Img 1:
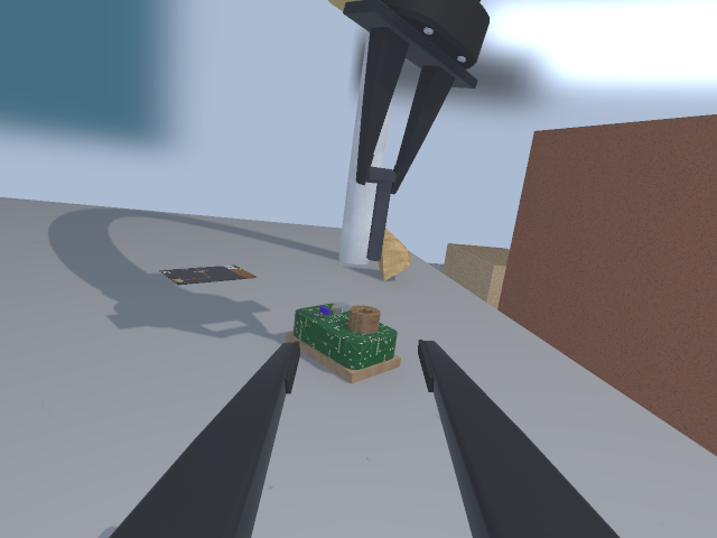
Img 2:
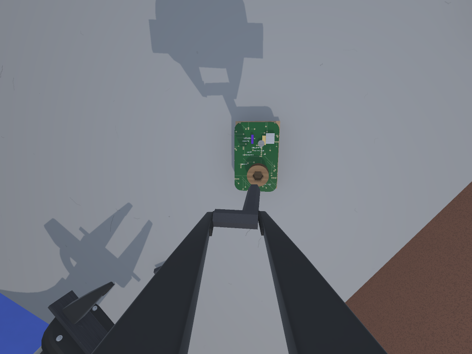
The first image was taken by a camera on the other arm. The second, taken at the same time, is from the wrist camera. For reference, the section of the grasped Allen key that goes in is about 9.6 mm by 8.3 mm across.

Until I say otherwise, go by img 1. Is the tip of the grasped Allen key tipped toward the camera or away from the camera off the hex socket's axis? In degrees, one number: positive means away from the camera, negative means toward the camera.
0
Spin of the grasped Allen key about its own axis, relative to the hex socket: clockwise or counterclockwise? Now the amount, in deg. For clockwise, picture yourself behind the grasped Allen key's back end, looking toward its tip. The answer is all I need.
0°
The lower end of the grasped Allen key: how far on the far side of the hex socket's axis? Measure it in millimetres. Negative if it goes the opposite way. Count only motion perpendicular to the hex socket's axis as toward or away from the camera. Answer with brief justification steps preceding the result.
Img 1: tip at [373, 259], hex socket at [365, 310]
Img 2: tip at [254, 189], hex socket at [257, 176]
Let g be the gap along the axis, d the offset away from img 1's camera, and s the offset to the right in img 1
s ≈ 0.8 mm
In img 1 it looks 33.4 mm out along the axis: 0.95 g + 0.32 d = 33.4
In img 2 it looks 10.6 mm out along the axis: 0.23 g - 0.77 d + 0.6 s = 10.6
Solving: g = 36.0 mm, d = -2.4 mm
=> -2.4
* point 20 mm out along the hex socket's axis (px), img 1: [369, 282]
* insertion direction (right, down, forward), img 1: [-0.12, 0.97, 0.23]
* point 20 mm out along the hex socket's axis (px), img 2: [256, 181]
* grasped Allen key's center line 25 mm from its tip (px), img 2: [252, 200]
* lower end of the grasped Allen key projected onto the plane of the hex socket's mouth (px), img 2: [256, 178]
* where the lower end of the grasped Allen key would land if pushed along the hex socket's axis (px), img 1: [366, 311]
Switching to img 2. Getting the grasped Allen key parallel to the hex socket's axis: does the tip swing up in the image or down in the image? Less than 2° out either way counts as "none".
none
